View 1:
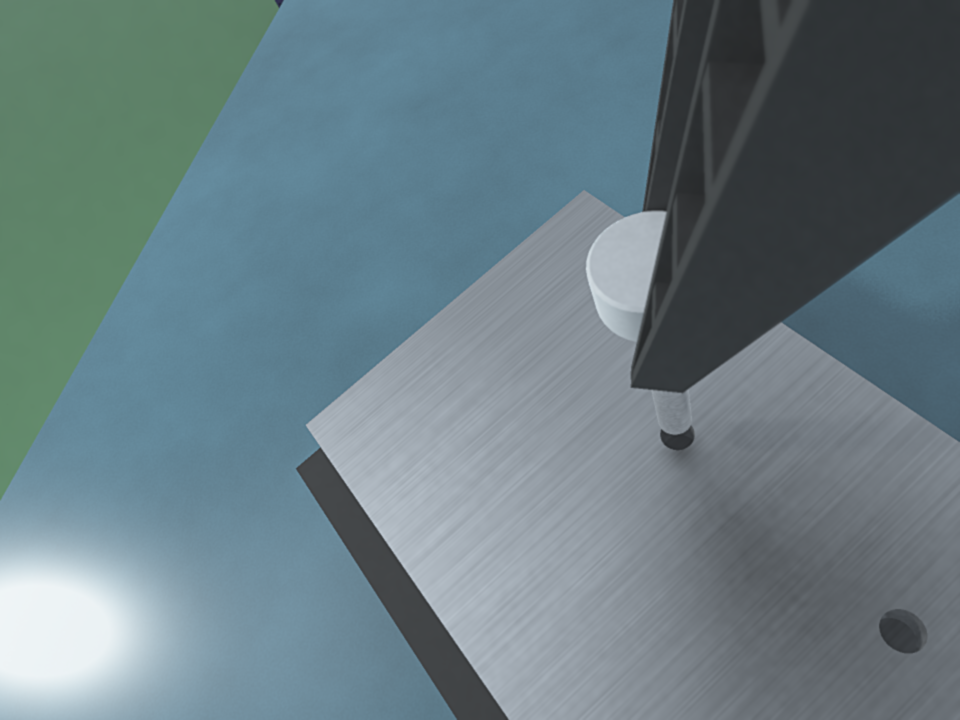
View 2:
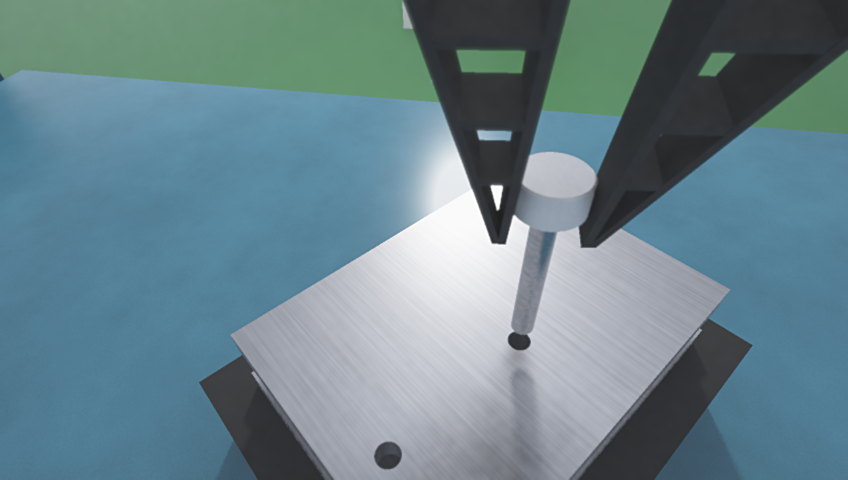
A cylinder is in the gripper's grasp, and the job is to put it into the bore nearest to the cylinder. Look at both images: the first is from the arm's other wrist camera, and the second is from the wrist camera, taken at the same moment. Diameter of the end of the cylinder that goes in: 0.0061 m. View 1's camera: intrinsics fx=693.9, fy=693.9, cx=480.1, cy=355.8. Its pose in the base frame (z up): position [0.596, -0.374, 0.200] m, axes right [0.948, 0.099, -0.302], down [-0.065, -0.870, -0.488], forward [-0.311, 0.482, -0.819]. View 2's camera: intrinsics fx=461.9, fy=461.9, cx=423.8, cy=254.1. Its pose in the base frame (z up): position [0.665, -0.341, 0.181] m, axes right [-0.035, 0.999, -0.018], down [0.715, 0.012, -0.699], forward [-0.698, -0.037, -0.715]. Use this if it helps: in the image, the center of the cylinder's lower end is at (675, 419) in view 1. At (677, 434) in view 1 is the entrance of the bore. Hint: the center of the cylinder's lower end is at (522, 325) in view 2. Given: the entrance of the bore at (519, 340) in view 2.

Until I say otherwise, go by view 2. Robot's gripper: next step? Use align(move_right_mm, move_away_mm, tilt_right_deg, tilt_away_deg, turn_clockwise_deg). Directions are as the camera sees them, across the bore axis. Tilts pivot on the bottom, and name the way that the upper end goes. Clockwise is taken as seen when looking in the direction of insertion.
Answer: align(0.1, 0.1, 0, 0, 0)
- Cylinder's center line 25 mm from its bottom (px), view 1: (664, 354)
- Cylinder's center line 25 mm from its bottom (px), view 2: (535, 263)
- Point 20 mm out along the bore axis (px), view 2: (529, 295)
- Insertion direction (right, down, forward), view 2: [0.02, 0.70, 0.71]
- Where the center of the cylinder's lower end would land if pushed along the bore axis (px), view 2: (518, 340)
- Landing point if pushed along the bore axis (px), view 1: (677, 435)
